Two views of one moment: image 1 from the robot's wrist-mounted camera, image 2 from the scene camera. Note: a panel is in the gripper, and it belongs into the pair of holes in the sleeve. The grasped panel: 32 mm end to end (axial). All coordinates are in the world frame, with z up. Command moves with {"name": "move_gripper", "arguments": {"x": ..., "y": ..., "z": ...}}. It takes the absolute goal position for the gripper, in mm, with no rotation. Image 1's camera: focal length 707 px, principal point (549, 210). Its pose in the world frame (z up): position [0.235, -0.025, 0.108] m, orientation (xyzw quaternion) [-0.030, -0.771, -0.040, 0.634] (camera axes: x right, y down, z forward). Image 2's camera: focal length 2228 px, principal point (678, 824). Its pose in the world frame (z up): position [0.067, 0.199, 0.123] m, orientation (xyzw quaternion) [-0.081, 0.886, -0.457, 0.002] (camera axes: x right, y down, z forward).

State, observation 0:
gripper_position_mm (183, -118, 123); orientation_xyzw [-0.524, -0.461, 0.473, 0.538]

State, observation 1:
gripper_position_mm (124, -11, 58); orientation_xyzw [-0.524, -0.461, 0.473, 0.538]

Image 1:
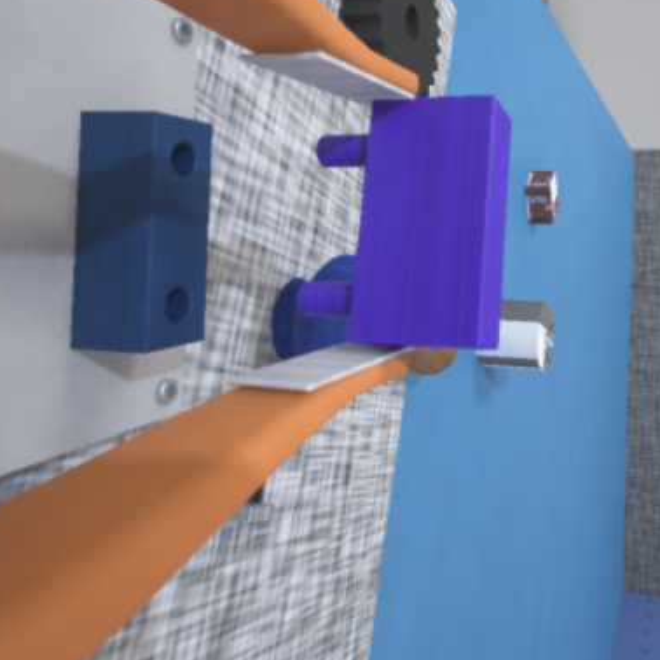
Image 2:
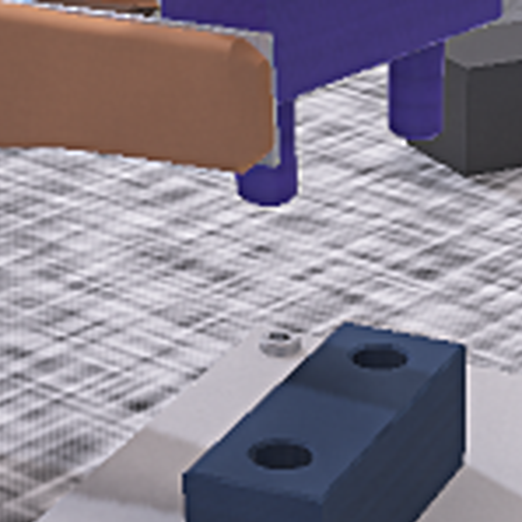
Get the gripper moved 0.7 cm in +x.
{"name": "move_gripper", "arguments": {"x": 131, "y": -11, "z": 58}}
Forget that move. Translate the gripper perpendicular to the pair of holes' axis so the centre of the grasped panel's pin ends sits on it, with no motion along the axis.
{"name": "move_gripper", "arguments": {"x": 125, "y": -9, "z": 58}}
